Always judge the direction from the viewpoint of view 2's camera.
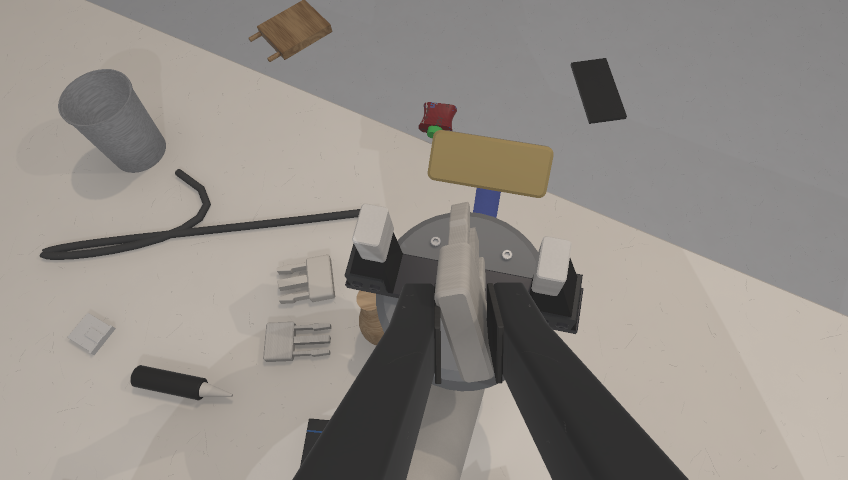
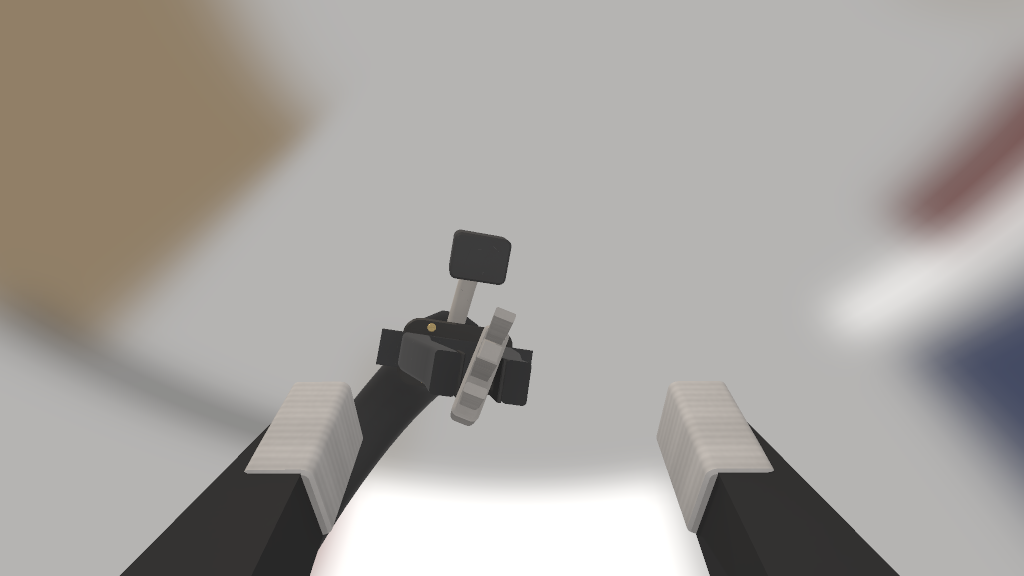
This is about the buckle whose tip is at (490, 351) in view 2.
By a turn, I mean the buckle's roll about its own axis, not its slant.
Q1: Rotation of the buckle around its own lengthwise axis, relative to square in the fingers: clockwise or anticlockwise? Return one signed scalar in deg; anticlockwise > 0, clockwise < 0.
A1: -14
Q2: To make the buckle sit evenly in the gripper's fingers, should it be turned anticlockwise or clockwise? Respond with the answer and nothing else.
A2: anticlockwise
